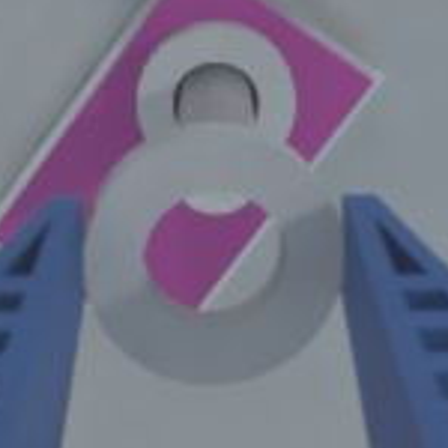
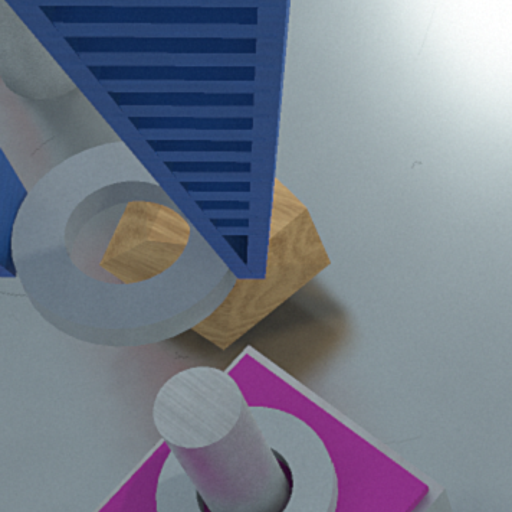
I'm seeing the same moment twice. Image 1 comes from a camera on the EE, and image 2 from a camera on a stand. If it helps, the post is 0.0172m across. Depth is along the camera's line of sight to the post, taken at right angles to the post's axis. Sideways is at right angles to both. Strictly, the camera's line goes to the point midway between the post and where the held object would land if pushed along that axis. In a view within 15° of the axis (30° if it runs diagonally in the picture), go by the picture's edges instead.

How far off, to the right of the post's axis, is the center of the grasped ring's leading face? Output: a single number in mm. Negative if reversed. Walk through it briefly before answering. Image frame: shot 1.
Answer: Leading end at (211, 244), post at (216, 173)
Gap along the axis ≈ 48.9 mm
Pushed straight on, it lands at (212, 134)
Its miss has a component of 4.0 px left
Scale that way ≈ 5.07 px/mm
Offset = 4.0 / 5.07 = 0.8 mm
=> -0.8
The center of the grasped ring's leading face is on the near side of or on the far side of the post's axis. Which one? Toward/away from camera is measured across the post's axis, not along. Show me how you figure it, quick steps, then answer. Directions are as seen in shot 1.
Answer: Shot 1: leading end at (211, 244), post at (216, 173)
Shot 2: leading end at (133, 251), post at (197, 406)
Let g be the gap along the axis, d the offset away from shot 1's camera, and s the offset to the right in shot 1
s ≈ -0.8 mm
In shot 1 it looks 10.5 mm out along the axis: 0.37 g + 0.93 d = 10.5
In shot 2 it looks 28.9 mm out along the axis: 0.46 g - 0.73 d - 0.5 s = 28.9
Solving: g = 49.0 mm, d = -8.2 mm
=> Near side
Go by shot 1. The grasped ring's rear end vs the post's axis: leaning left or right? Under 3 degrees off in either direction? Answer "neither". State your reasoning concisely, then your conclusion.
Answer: Leading end at (211, 244)
10 mm back along its center line: (217, 271)
If it were straight, that would be at (211, 275)
The difference has a component of 6.2 px right
At about 7.08 px/mm, that's 6.2 / 7.08 = 0.9 mm
Its rear end leans asin(0.9 / 10) = 5° that way, so its leading end points left
=> Right
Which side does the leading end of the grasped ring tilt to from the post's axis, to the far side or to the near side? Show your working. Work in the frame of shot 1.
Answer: If it were straight, the grasped ring would be seen about 25° from end-on
It's seen about 22° from end-on
Its rear end leans 25 - 22 = 3° to the near side, so its leading end points to the far side
=> Far side
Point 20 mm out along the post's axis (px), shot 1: (216, 215)
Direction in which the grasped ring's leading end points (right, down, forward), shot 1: [-0.07, -0.12, 0.99]
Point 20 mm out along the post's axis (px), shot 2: (172, 364)
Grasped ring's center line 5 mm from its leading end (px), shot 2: (128, 235)
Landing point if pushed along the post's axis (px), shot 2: (199, 368)
